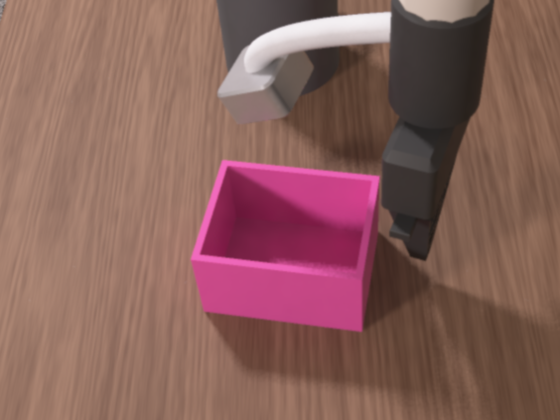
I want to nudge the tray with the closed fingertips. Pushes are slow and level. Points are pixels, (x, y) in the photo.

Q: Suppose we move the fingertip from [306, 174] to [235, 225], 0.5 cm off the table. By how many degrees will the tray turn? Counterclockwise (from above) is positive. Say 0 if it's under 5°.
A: 32

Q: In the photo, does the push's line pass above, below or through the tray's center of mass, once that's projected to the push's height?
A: Above it

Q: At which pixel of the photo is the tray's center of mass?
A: [291, 249]

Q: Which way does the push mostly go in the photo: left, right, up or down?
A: left
